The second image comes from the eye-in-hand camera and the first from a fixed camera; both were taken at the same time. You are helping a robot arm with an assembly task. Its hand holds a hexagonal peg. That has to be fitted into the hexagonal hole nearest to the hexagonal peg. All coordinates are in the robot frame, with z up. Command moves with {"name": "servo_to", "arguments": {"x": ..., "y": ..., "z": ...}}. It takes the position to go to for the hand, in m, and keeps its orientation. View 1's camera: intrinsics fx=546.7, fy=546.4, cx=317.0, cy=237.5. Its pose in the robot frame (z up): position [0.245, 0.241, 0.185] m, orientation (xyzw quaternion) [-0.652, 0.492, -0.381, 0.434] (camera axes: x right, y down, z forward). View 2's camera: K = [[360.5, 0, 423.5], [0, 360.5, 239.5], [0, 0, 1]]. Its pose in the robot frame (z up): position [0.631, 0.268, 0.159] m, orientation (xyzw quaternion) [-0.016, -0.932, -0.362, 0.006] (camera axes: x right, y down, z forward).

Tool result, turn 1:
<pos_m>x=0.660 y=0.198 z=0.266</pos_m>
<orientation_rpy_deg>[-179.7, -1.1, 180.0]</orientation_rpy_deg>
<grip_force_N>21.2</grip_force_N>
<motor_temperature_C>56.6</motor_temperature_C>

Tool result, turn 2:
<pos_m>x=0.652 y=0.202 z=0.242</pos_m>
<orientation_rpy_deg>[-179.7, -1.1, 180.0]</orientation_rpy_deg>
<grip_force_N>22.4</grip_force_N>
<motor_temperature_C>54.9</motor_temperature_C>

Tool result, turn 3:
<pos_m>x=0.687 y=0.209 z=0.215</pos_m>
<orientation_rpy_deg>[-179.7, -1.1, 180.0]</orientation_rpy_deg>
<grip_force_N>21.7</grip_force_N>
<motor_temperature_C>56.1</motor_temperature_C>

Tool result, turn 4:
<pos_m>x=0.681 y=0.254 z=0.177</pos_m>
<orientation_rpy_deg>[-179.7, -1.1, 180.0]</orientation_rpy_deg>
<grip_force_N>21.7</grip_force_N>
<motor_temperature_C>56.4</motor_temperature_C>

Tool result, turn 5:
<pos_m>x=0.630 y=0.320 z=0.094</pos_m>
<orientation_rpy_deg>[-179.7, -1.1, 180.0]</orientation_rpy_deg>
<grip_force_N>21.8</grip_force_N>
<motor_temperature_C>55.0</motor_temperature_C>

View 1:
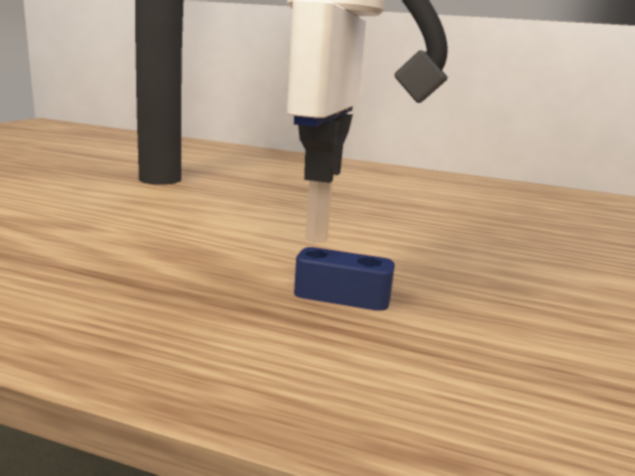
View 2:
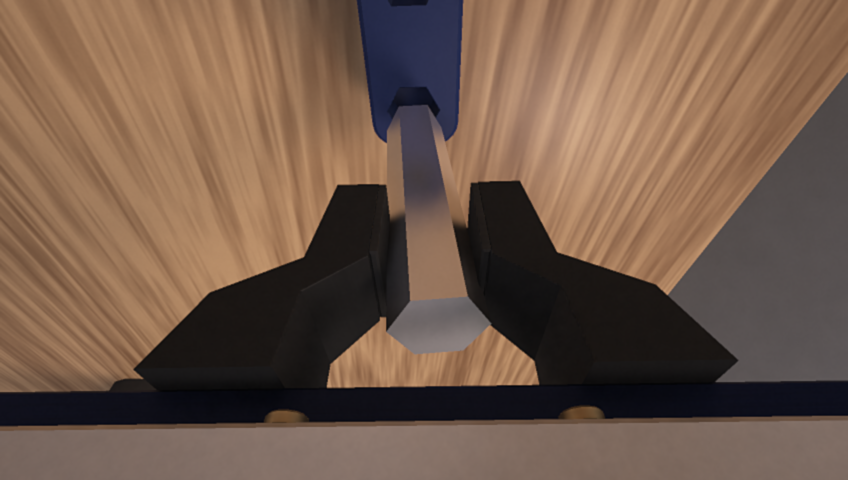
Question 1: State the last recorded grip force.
21.8 N

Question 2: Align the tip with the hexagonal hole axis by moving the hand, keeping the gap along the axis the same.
{"name": "servo_to", "arguments": {"x": 0.630, "y": 0.319, "z": 0.094}}
